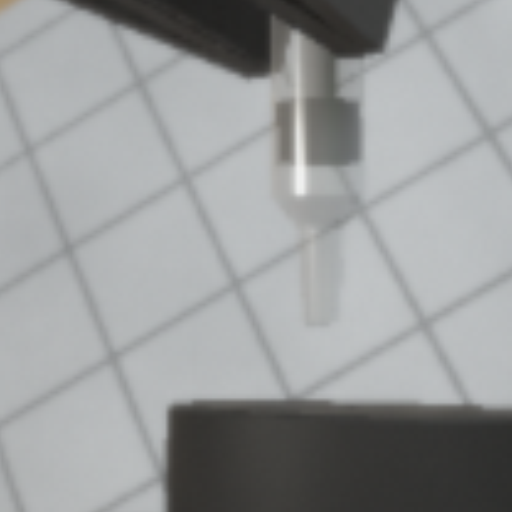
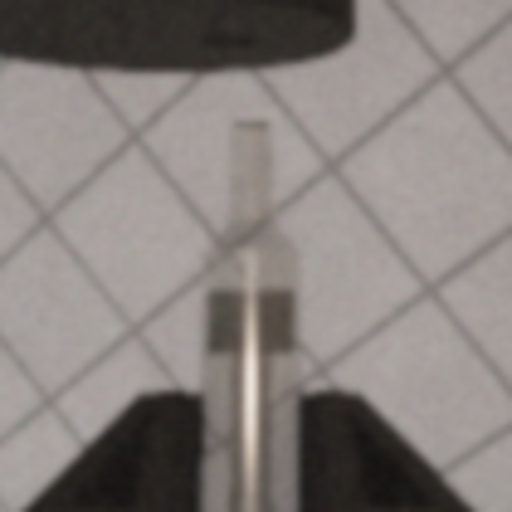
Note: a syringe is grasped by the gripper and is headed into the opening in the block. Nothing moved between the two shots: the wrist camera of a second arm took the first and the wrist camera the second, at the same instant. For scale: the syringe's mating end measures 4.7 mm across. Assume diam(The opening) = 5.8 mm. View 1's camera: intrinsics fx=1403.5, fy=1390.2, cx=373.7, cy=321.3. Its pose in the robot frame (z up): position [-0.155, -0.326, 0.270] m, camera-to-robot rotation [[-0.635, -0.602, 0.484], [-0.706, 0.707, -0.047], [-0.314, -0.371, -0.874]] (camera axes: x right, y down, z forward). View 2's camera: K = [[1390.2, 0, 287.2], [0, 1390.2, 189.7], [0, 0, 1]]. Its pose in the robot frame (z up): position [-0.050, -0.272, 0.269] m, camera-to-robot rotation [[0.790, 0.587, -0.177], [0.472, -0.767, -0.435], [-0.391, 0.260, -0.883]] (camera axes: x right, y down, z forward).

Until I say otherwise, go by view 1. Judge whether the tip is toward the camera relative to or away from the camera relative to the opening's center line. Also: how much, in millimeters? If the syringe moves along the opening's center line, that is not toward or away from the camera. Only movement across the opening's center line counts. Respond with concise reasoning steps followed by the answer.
View 1: tip at x=321, y=322, opening at x=332, y=404
View 2: tip at x=251, y=124, opening at x=229, y=40
Let g be the gap along the axis, d the offset away from view 1's camera, and s the offset to the right in view 1
s ≈ -1.4 mm
In view 1 it looks 8.5 mm out along the axis: 1.0 g + 0.03 d = 8.5
In view 2 it looks 2.3 mm across the axis (right is positive): 0.75 d - 0.66 s = 2.3
Solving: g = 8.4 mm, d = 1.8 mm
Answer: Away, 1.8 mm
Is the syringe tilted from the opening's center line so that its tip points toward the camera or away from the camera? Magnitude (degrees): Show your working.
If it were straight, the syringe would be seen about 92° from end-on
It's seen about 89° from end-on
Its tail end leans 92 - 89 = 3° toward the camera, so its tip points away from the camera
Answer: Away, 3 degrees
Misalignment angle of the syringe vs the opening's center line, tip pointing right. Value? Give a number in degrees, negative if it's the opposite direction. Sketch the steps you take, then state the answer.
Tip at x=321, y=322
20 mm back along its center line: x=318, y=130
If it were straight, that would be at x=326, y=131
The difference has a component of 7.9 px left
At about 9.7 px/mm, that's 7.9 / 9.7 = 0.8 mm
Its tail end leans asin(0.8 / 20) = 2° that way, so its tip points right
Answer: 2
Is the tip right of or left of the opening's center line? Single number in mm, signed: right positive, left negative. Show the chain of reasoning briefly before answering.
Tip at x=321, y=322, opening at x=332, y=404
Gap along the axis ≈ 8.4 mm
Pushed straight in, it lands at x=318, y=403
Its miss has a component of 13.3 px left
Scale that way ≈ 9.79 px/mm
Offset = 13.3 / 9.79 = 1.4 mm
Answer: -1.4
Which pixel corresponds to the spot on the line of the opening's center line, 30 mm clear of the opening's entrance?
x=340, y=113
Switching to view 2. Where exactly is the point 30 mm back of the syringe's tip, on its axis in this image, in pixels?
x=250, y=428
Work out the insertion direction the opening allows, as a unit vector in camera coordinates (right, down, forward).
[0.00, -1.00, 0.09]
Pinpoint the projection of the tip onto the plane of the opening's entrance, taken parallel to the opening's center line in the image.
x=252, y=41
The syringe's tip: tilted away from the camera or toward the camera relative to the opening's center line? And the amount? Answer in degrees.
Away, 3 degrees
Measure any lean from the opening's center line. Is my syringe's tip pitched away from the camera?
Yes.
